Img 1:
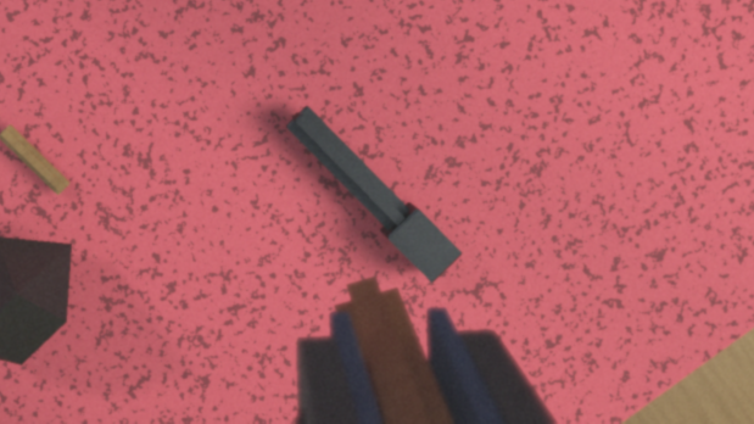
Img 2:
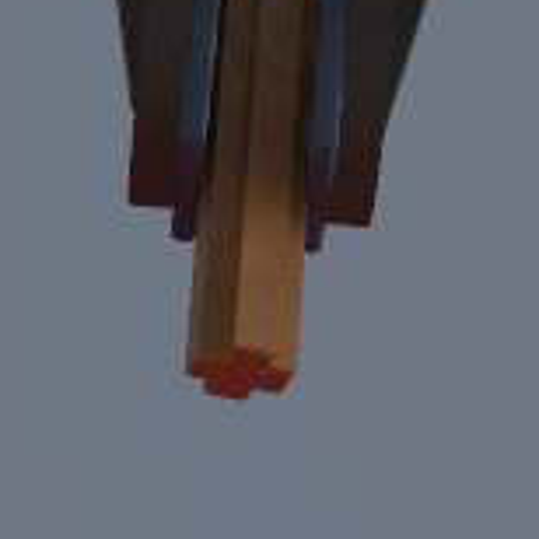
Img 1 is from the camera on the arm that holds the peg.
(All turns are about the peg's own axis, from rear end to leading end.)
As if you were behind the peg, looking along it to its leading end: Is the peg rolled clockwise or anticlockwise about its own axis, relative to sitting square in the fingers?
Anticlockwise

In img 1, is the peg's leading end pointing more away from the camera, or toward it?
Away

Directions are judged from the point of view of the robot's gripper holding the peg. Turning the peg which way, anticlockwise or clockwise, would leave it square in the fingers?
Clockwise

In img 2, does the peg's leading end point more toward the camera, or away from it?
Toward

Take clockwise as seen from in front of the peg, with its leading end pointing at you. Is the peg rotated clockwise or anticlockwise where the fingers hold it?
Clockwise

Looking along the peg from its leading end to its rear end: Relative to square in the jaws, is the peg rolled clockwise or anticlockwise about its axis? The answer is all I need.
Clockwise
